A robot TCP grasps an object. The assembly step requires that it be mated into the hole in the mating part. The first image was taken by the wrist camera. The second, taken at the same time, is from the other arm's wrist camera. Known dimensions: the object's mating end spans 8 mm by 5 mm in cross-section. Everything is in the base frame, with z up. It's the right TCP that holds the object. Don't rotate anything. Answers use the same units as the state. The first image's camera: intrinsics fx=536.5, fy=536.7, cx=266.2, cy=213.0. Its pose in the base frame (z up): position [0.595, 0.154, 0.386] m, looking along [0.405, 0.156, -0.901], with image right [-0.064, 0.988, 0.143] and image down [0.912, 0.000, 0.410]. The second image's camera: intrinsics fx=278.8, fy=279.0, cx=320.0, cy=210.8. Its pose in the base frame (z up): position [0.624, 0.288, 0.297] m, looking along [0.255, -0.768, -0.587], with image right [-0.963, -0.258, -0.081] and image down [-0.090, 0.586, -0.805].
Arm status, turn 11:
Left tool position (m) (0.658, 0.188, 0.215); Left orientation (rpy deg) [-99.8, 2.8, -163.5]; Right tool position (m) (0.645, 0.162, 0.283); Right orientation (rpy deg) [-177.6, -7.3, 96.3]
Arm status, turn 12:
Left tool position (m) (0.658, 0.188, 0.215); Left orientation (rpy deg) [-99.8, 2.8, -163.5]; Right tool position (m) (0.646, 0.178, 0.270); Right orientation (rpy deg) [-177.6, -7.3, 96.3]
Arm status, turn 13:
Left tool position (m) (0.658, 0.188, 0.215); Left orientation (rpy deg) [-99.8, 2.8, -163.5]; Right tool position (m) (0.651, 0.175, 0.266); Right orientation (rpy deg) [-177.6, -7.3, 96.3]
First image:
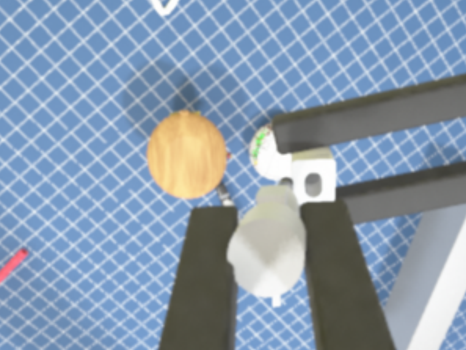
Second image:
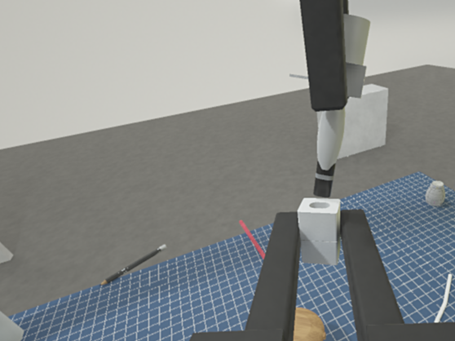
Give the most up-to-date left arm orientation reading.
[-99.8, 2.8, -163.5]
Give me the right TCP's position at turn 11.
(0.645, 0.162, 0.283)
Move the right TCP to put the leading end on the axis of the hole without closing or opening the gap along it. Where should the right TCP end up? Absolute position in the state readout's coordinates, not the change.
(0.650, 0.183, 0.267)
